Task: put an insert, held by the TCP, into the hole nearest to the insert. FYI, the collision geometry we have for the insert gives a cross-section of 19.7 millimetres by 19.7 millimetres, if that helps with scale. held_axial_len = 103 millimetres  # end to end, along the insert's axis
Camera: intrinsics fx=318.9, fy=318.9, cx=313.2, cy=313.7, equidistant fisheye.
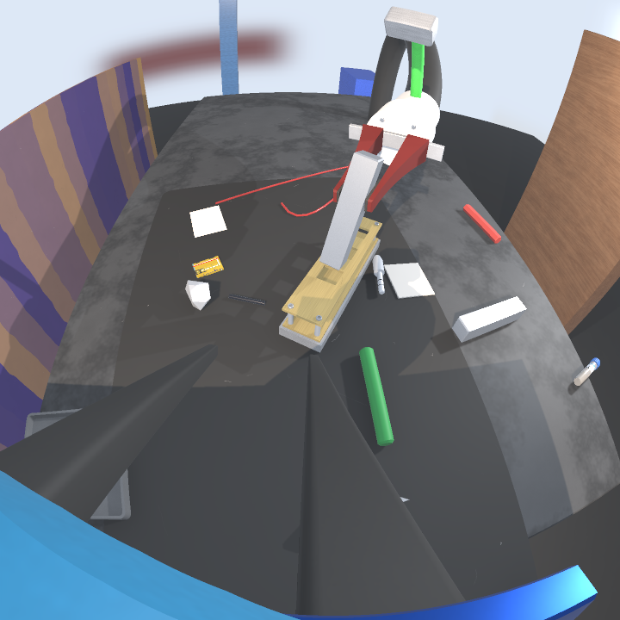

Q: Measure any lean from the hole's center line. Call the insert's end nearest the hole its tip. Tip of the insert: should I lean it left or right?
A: Right.

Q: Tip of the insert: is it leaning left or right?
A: Left.

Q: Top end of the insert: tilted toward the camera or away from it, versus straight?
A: Away

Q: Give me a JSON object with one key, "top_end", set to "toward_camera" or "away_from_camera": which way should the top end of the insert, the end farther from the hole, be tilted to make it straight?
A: {"top_end": "toward_camera"}

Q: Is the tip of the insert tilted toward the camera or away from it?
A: toward
